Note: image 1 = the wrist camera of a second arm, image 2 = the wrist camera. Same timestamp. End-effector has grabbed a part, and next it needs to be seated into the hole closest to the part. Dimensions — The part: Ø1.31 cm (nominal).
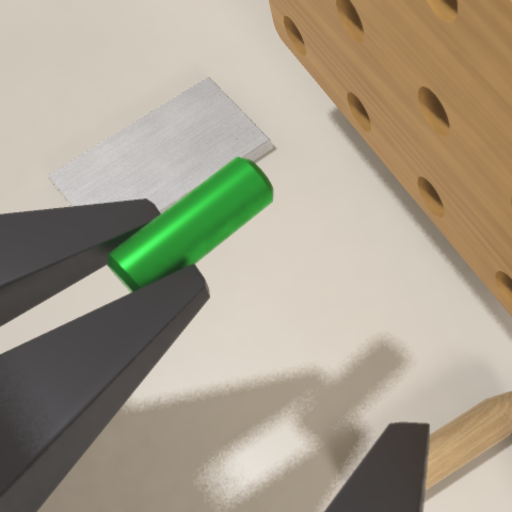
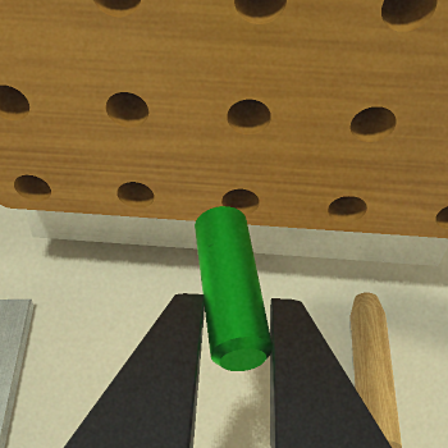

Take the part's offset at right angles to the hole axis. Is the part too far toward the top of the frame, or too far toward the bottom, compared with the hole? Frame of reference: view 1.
Too far toward the top
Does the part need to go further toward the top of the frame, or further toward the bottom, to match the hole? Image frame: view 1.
Further toward the bottom
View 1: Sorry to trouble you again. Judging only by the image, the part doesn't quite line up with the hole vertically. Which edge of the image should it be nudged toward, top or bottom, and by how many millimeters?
Bottom, 6.8 mm
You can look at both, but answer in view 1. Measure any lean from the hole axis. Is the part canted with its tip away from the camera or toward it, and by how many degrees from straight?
Tip away from the camera, 5°
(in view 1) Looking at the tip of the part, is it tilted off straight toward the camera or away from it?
Away
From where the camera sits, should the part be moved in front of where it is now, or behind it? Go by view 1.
in front
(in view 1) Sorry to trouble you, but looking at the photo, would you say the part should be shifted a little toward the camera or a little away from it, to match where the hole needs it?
toward
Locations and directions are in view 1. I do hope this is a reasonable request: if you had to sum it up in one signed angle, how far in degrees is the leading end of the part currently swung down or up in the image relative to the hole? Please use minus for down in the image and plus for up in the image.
+9°
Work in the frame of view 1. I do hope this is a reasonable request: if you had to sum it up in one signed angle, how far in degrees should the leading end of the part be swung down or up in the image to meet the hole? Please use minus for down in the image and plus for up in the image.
-9°
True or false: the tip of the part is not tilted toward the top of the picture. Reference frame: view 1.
False
